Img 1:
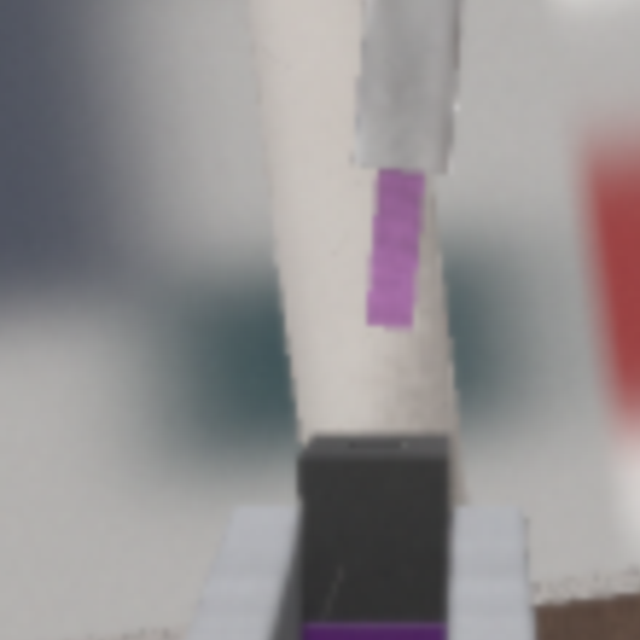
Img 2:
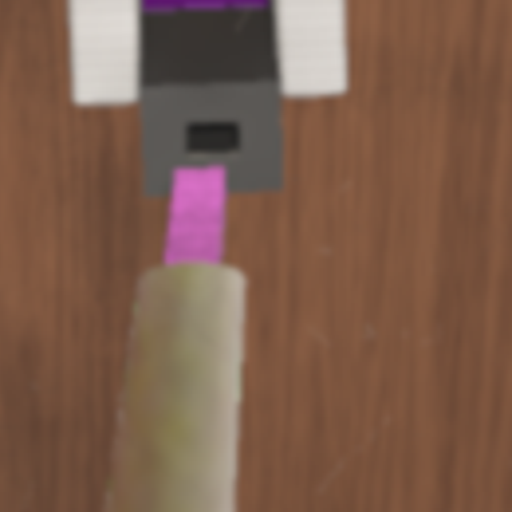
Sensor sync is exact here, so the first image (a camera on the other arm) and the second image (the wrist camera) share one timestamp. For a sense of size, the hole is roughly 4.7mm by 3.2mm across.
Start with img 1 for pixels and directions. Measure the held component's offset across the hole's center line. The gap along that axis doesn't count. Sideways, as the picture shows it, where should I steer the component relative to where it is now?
Further left
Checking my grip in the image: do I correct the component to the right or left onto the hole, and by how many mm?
Left, 1.0 mm
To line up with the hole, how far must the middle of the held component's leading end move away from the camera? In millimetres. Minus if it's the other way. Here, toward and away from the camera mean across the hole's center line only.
2.9
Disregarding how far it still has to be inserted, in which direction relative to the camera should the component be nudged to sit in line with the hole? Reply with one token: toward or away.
away
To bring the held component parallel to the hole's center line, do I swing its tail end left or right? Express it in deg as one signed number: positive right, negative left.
-5
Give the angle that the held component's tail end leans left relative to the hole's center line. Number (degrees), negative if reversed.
-5
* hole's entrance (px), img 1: [378, 444]
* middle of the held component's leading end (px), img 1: [389, 326]
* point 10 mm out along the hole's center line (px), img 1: [377, 333]
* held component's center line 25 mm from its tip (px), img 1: [411, 37]
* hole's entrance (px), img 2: [212, 139]
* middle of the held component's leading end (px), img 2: [201, 181]
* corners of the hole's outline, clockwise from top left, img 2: [186, 125], [237, 122], [238, 153], [187, 155]
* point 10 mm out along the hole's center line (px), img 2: [215, 202]
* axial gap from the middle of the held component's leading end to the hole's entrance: 10.9 mm
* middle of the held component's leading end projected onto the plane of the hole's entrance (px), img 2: [198, 113]
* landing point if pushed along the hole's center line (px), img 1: [389, 450]
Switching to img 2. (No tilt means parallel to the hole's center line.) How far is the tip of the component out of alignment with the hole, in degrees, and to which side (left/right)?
5 degrees, right
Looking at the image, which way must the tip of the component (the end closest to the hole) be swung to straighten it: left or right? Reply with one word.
left
